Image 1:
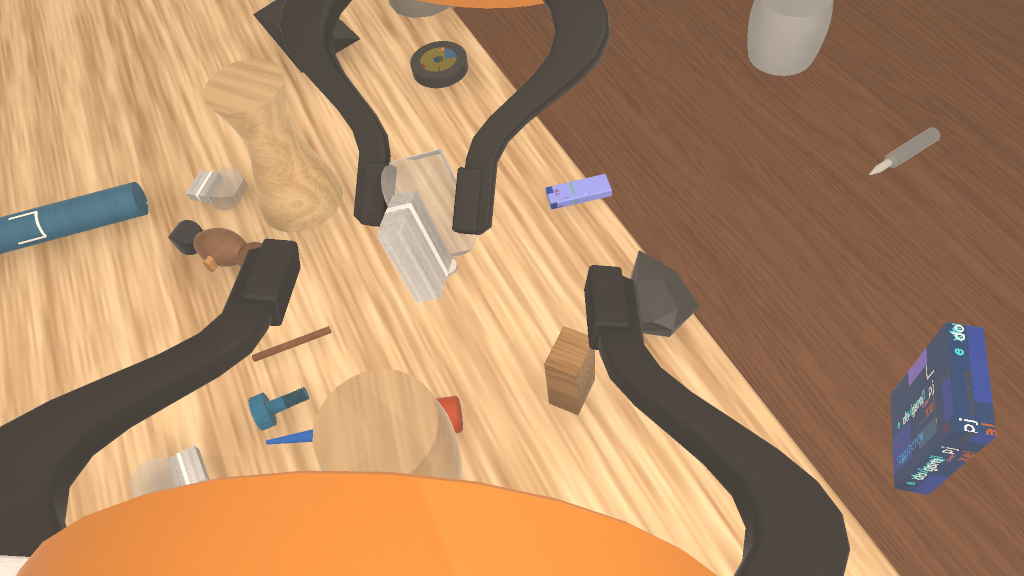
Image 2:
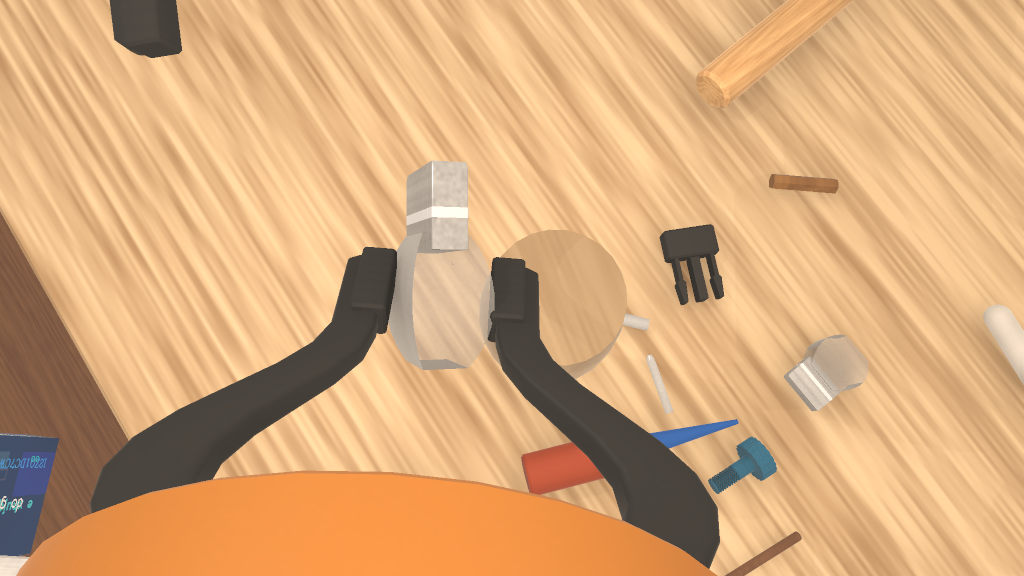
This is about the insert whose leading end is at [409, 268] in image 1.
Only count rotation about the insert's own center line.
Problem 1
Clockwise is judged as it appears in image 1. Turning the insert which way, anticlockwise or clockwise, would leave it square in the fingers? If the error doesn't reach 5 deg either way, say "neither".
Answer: clockwise
